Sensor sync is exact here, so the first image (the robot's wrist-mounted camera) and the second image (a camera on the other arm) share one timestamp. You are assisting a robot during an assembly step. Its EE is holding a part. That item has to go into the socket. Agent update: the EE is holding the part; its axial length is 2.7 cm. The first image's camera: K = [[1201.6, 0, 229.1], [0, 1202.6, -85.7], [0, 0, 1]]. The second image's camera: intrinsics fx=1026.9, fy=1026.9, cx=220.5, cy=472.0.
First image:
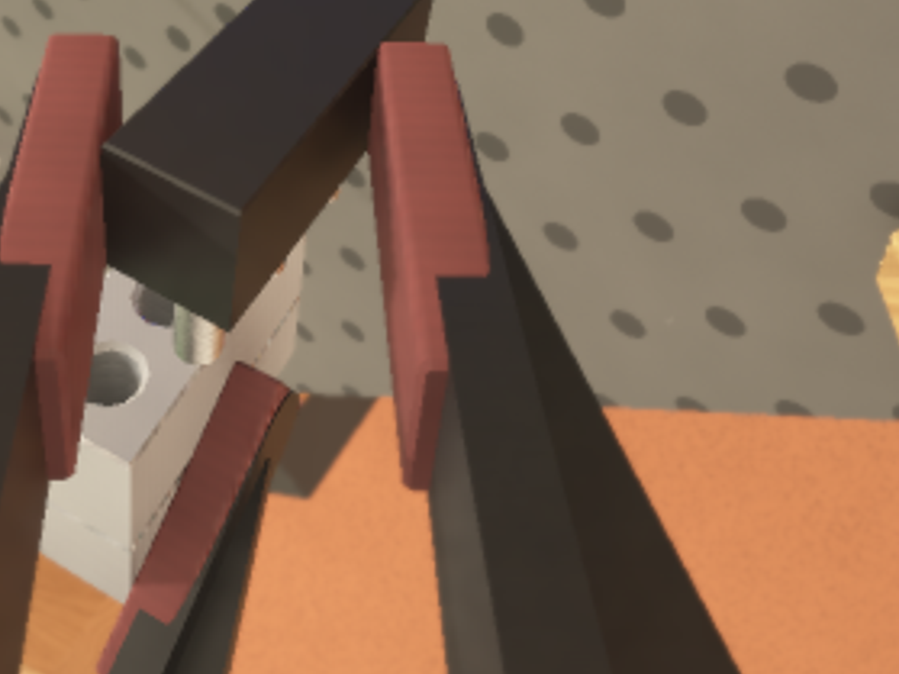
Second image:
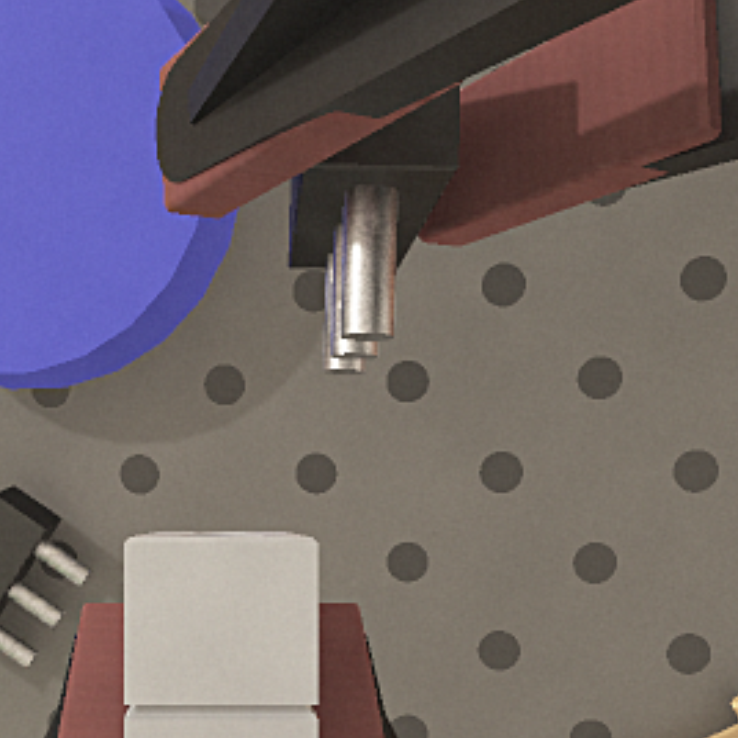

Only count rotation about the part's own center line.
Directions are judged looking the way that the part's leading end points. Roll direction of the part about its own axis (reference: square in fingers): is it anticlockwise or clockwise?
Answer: clockwise
